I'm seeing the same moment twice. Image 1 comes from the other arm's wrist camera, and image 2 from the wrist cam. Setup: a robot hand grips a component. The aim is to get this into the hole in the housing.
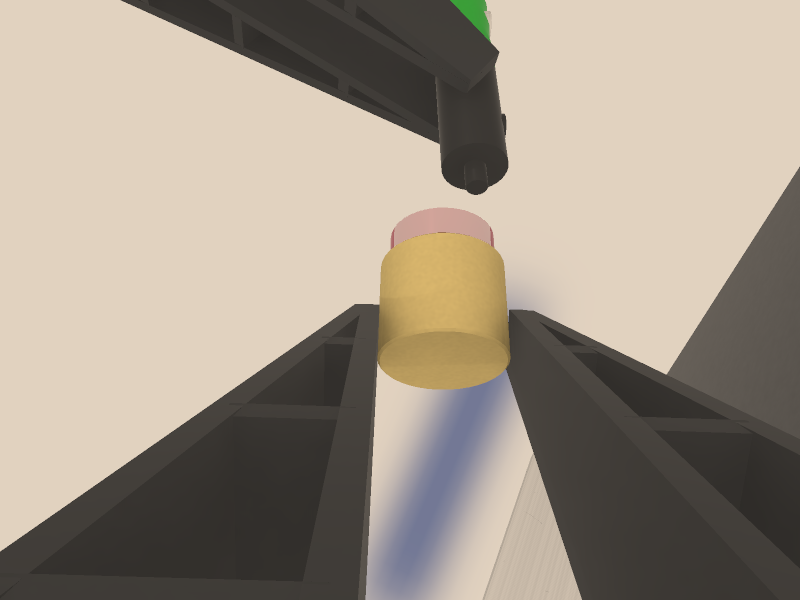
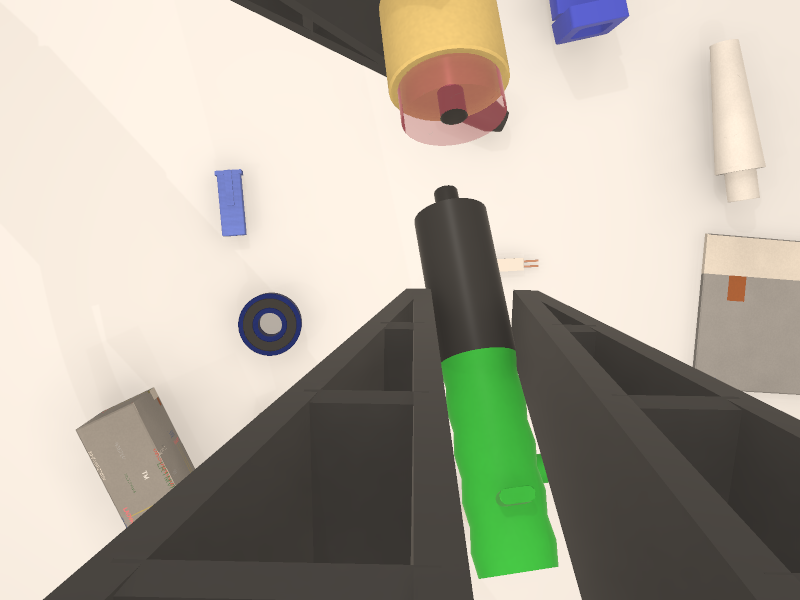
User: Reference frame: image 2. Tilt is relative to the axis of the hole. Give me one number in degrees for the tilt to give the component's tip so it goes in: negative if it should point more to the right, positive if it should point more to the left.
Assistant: -2.4°
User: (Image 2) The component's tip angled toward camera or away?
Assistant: away
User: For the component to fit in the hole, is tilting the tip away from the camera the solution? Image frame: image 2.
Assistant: No
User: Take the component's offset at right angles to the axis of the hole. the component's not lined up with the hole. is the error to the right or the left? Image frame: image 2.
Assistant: to the left
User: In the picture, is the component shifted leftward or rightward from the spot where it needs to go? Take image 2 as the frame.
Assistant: It's shifted leftward.
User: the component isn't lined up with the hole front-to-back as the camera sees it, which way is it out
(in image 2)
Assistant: back, away from the camera
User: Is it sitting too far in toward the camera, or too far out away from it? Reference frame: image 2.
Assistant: Too far out away from it
